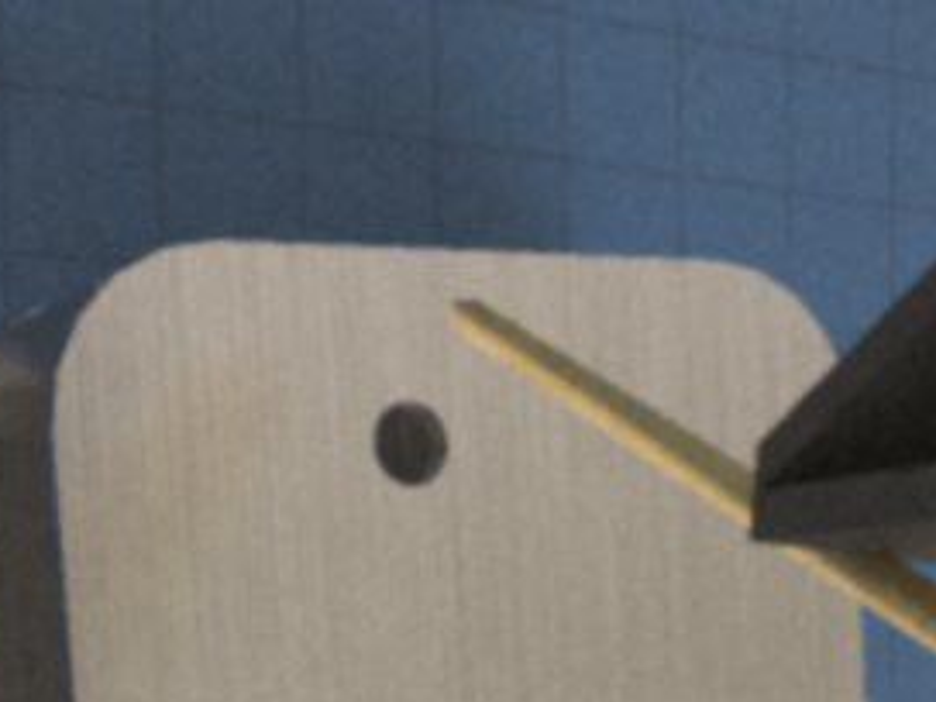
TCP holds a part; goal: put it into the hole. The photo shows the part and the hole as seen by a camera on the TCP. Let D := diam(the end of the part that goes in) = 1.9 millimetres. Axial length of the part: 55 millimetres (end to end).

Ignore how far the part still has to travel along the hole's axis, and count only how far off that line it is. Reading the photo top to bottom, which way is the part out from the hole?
Toward the top
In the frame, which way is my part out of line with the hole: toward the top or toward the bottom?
top
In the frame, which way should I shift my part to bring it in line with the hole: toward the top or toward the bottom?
bottom
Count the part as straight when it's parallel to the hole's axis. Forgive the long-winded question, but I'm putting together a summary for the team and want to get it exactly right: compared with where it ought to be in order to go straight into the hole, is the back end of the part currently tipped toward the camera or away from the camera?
Toward
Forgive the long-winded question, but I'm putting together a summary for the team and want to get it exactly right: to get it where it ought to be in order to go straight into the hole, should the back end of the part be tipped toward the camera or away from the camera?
Away
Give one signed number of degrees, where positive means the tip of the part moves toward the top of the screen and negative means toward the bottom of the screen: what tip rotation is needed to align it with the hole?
-23
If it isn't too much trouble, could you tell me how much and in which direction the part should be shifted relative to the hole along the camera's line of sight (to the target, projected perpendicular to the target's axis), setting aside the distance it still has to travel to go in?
1.9 mm away from the camera
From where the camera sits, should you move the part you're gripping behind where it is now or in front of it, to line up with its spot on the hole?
Behind
